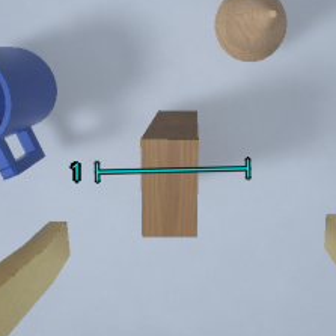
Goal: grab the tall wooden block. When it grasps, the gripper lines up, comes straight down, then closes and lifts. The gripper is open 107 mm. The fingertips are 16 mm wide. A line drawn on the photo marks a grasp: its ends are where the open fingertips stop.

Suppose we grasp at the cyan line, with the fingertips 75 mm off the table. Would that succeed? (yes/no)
yes
